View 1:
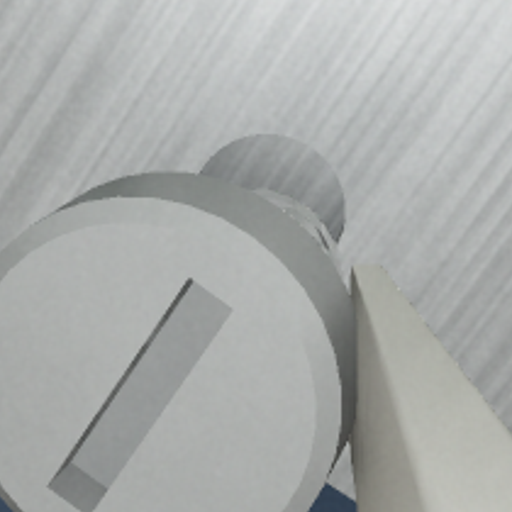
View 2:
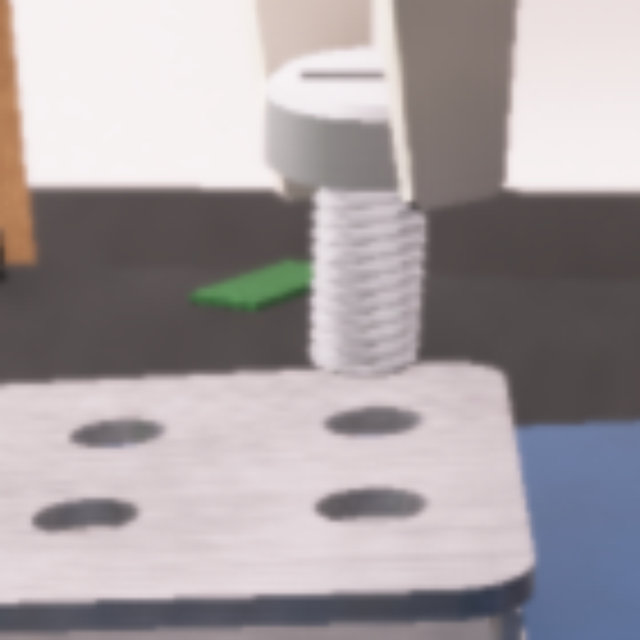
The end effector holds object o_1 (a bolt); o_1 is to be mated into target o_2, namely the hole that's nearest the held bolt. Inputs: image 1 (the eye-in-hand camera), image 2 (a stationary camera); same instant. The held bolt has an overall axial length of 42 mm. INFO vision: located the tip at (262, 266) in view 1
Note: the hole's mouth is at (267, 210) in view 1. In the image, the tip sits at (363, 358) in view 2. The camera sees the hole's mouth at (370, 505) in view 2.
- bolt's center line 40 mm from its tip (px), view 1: (143, 394)
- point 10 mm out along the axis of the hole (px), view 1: (260, 233)
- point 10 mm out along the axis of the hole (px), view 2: (368, 441)
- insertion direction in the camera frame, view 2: [0.10, 0.91, 0.39]
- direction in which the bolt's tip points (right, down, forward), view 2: [0.06, 0.85, 0.52]
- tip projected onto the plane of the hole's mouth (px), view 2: (367, 502)
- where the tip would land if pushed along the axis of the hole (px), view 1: (278, 212)
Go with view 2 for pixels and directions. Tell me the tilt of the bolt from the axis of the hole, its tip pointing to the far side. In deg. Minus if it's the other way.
8
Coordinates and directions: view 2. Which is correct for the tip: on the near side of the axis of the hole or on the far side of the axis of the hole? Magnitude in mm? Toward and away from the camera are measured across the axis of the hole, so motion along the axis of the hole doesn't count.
far side, 1.2 mm
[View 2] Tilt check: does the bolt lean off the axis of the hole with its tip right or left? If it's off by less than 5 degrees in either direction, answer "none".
none
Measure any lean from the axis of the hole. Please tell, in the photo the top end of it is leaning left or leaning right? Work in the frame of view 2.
right
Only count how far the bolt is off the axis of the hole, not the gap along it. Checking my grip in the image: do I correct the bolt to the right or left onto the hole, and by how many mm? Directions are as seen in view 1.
Left, 1.2 mm
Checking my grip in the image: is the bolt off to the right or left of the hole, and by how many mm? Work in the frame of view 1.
Right, 1.2 mm
